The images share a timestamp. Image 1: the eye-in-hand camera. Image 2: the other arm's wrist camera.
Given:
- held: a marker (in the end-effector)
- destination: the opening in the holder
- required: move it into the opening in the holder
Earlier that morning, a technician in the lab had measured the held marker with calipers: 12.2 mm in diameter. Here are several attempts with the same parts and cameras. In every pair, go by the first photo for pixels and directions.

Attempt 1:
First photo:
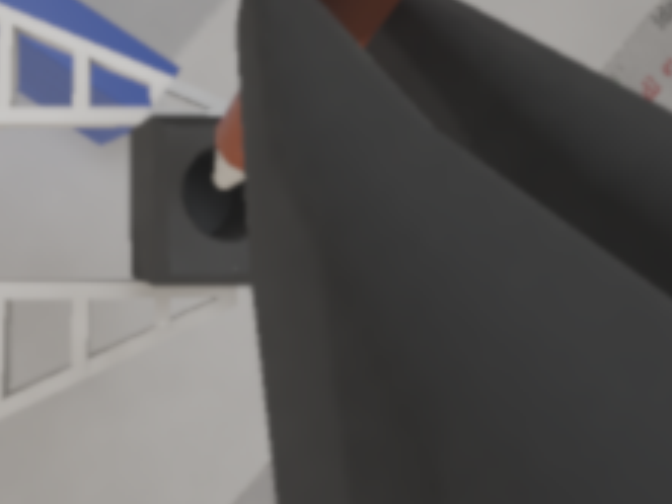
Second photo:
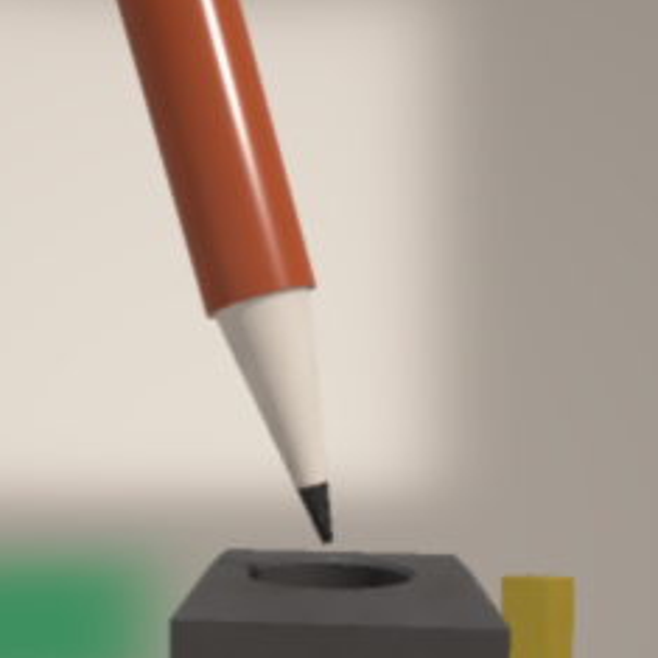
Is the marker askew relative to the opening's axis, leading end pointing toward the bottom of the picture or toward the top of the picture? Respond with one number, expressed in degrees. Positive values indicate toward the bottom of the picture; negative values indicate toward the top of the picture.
17
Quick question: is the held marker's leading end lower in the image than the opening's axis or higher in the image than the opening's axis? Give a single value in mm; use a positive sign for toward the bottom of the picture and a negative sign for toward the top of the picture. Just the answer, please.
0
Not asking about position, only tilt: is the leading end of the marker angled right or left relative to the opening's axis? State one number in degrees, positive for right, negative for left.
-1
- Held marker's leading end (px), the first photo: [216, 190]
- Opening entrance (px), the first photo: [228, 191]

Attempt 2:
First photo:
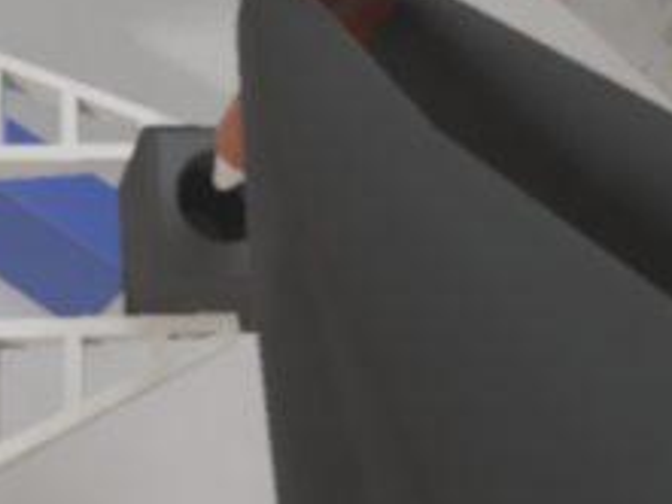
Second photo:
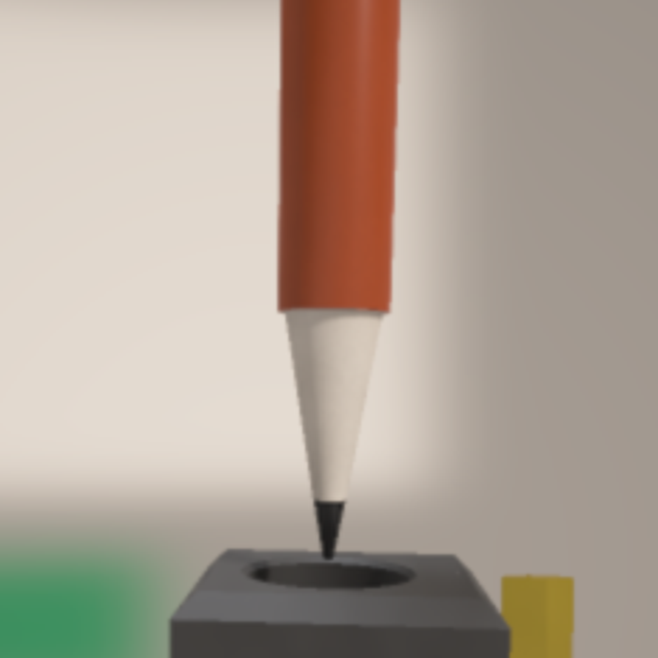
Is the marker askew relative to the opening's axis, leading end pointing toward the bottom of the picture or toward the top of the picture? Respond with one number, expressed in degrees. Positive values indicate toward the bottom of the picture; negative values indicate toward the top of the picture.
0
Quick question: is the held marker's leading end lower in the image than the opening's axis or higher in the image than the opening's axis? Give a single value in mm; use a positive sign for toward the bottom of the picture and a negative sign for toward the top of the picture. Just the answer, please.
0
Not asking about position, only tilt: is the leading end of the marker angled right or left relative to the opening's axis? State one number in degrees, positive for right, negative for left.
0
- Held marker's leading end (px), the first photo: [215, 191]
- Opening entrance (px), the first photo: [222, 194]
